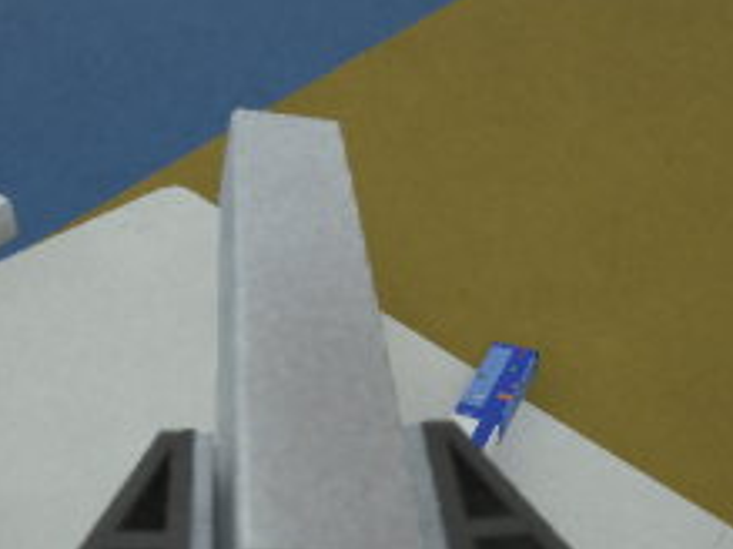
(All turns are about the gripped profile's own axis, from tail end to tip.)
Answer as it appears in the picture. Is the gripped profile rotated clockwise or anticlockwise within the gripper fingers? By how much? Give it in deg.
Clockwise, 9.6 deg
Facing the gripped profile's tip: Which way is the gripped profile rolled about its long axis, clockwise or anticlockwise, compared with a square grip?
Anticlockwise
